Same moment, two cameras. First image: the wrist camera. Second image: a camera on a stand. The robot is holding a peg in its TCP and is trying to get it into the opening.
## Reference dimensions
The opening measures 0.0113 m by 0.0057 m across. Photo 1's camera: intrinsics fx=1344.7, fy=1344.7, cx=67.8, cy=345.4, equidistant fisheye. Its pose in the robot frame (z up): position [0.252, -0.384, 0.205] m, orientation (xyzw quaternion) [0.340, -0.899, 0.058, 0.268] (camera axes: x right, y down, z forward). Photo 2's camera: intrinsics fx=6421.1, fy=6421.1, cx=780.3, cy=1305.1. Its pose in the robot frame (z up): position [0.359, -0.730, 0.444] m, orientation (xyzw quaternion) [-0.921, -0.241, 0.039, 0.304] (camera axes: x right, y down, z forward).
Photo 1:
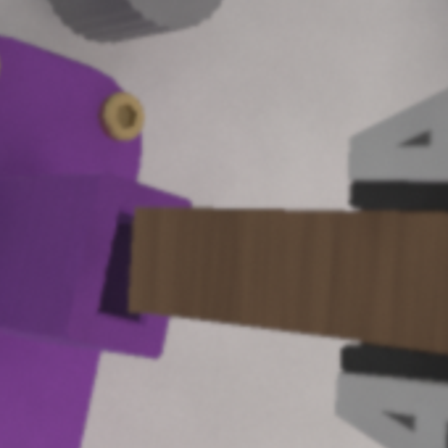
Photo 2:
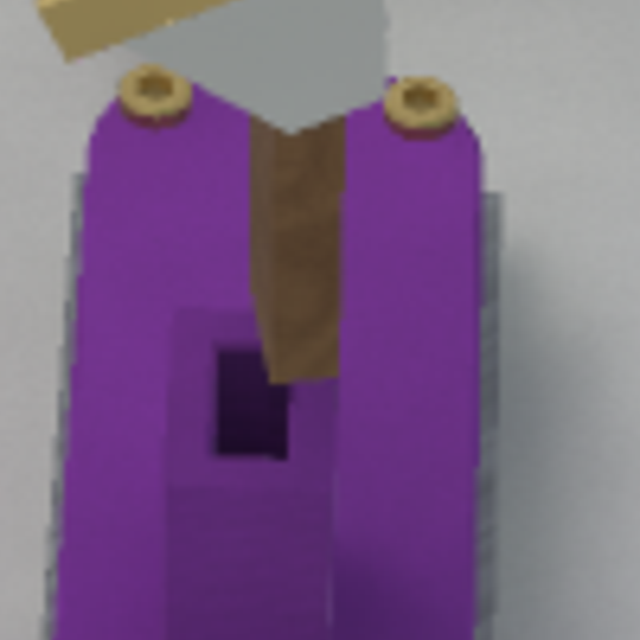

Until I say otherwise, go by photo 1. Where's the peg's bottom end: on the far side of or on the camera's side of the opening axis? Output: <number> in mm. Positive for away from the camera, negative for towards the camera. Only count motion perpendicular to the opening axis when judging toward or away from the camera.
-3.0
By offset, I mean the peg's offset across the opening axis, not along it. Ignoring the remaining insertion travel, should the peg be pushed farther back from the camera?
Yes.
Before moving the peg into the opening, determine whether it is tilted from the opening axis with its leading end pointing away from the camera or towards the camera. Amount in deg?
0°
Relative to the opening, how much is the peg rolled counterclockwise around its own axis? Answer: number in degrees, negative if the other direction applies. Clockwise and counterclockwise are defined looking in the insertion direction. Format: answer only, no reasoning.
11
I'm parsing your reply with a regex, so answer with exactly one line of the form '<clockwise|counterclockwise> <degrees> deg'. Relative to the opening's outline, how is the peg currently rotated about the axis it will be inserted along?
counterclockwise 11 deg
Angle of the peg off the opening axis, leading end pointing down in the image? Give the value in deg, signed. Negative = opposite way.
-1
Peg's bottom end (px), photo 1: (150, 259)
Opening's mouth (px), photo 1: (131, 267)
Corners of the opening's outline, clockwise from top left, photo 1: (121, 210), (162, 223), (142, 322), (100, 312)
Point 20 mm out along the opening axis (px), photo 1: (246, 273)
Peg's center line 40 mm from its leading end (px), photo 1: (434, 281)
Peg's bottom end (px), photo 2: (293, 332)
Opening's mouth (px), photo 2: (252, 398)
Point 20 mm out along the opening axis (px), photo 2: (254, 210)
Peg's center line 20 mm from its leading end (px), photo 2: (296, 136)
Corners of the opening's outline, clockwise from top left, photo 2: (217, 343), (291, 346), (287, 455), (211, 452)
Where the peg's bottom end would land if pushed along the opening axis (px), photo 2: (292, 403)
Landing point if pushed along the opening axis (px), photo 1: (109, 258)
